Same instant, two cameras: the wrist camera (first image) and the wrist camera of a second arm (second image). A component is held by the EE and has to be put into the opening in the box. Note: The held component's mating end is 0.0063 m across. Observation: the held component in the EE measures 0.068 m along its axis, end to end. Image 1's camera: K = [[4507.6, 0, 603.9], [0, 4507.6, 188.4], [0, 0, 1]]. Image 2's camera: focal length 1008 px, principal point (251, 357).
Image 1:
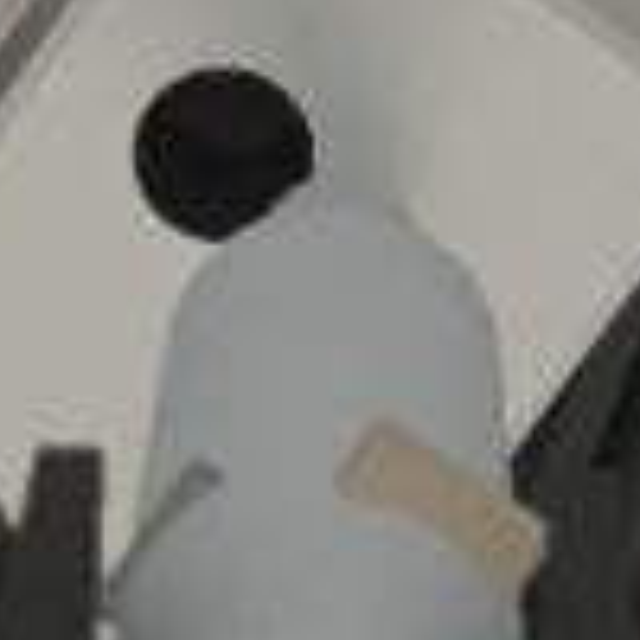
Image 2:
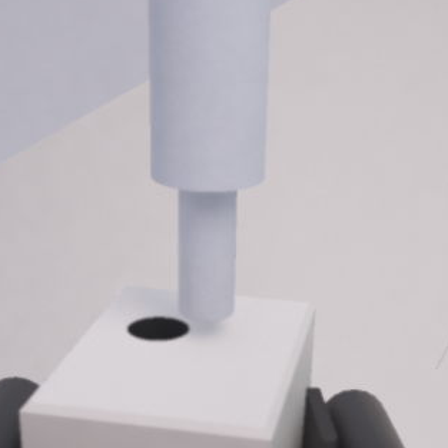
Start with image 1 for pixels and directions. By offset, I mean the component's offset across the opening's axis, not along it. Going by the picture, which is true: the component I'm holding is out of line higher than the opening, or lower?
lower

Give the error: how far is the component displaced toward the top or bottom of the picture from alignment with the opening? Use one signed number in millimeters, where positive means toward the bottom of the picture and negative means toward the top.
+3.2 mm

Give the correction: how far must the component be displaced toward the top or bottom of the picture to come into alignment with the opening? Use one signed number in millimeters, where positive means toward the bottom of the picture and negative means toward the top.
-3.2 mm

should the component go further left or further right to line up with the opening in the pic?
further left

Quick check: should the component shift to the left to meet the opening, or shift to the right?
It should shift to the left.
